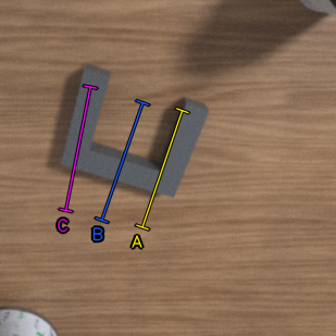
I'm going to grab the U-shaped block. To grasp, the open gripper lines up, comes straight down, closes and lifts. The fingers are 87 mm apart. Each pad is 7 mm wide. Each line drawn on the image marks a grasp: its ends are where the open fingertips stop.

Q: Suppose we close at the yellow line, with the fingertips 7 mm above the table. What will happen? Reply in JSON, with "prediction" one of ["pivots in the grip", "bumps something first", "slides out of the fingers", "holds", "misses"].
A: {"prediction": "bumps something first"}
